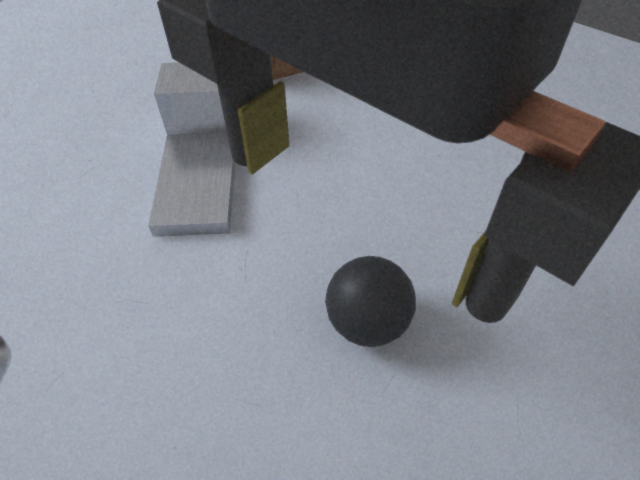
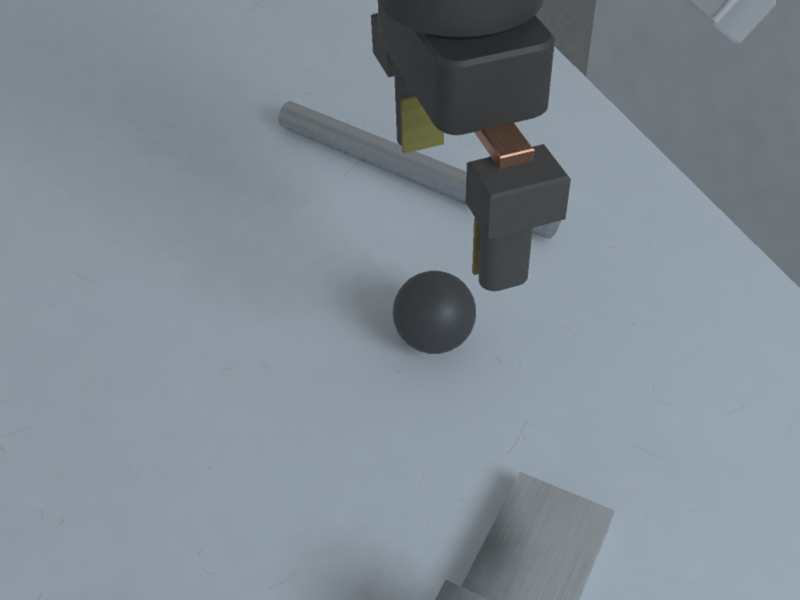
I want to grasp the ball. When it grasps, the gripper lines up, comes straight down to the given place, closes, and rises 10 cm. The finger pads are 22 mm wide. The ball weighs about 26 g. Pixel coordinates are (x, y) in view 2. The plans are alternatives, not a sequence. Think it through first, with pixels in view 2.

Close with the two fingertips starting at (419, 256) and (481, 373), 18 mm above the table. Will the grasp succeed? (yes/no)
Way in: clear.
The fingers overlap it by 25 mm from their tips.
Width at the pads: 42 mm
Once gripped, the pads press on it head-on.
Weight: about 26 g
Center of mass: (434, 312), 8 mm horizontally from the middle of where it's gripped
The pads can hold that.
Answer: yes

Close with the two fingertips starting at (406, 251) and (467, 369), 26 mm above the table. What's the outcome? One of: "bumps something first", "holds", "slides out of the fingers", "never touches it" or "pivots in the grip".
Way in: clear.
The fingers overlap it by 17 mm from their tips.
Width at the pads: 41 mm
Once gripped, the pads press on it about 10° from head-on.
Weight: about 26 g
Center of mass: (434, 312), 1 mm horizontally from the middle of where it's gripped
The pads can hold that.
Answer: holds

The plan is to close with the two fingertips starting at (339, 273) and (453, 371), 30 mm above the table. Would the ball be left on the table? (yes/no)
Way in: clear.
The fingers overlap it by 9 mm from their tips.
They meet a corner or a slope.
That's too steep for friction to hold.
Answer: yes
